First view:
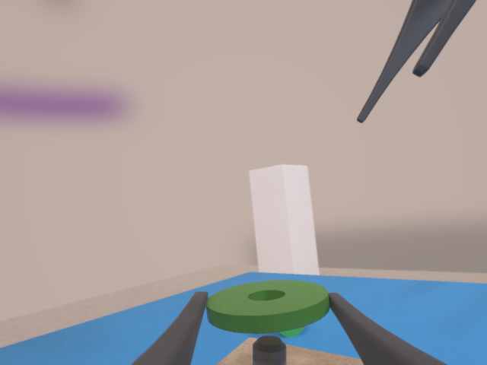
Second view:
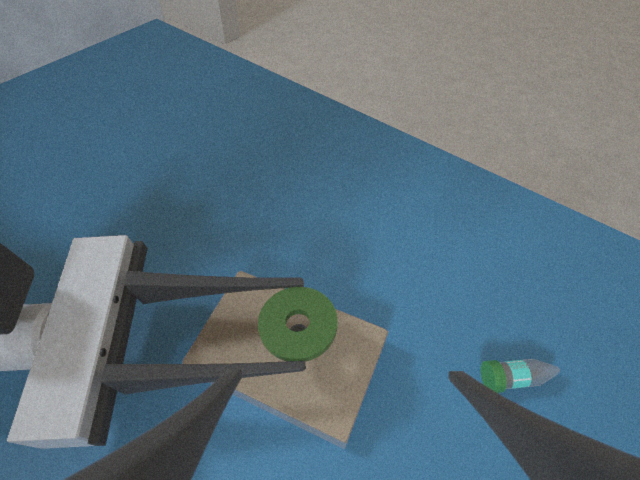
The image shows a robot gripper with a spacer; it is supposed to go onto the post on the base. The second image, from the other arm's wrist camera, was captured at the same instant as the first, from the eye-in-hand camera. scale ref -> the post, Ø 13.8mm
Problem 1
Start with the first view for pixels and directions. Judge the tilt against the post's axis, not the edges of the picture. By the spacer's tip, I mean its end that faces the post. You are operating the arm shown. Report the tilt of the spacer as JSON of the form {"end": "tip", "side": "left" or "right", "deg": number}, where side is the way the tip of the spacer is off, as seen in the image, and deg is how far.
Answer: {"end": "tip", "side": "right", "deg": 6}
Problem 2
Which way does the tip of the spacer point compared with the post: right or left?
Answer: Right
